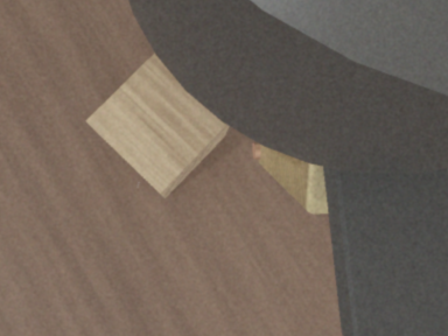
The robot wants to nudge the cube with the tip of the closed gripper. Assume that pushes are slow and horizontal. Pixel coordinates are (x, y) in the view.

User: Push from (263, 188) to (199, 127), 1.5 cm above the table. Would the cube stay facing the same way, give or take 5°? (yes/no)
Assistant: no
